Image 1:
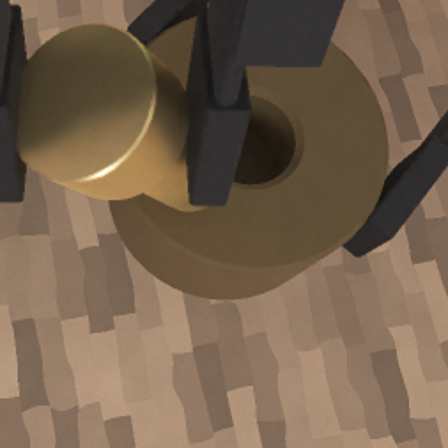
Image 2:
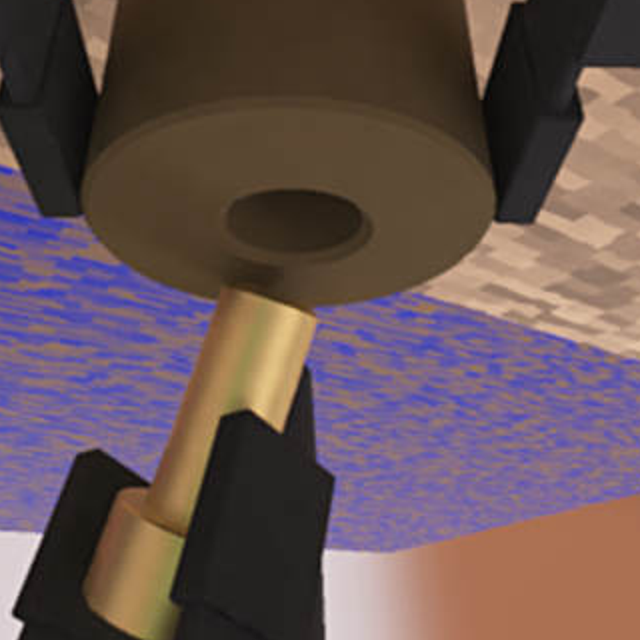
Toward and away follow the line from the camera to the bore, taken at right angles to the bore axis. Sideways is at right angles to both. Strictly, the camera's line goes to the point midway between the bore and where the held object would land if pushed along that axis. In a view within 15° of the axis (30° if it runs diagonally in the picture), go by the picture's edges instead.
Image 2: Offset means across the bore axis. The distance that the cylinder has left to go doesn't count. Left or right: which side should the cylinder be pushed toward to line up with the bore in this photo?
right
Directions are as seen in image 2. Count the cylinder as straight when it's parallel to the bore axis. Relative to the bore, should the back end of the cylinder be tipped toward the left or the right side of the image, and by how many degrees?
Toward the right side, 18 degrees
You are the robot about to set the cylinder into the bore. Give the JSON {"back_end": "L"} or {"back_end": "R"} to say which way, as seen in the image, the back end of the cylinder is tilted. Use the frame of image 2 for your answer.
{"back_end": "L"}
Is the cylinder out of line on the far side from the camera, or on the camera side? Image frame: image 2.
On the far side from the camera, 19.5 mm.
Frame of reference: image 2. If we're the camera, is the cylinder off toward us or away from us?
away from us
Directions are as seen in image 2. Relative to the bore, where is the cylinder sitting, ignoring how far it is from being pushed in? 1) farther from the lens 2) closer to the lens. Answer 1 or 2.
1
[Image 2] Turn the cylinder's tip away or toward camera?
away
